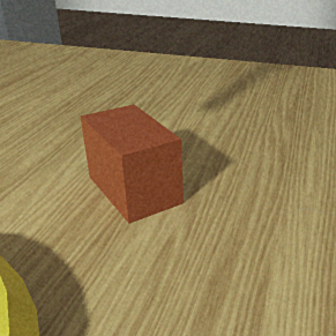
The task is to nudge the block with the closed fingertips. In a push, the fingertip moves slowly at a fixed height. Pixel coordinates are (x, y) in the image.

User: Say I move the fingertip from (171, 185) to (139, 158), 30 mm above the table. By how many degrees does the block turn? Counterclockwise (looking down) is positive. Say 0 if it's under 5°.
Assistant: 0
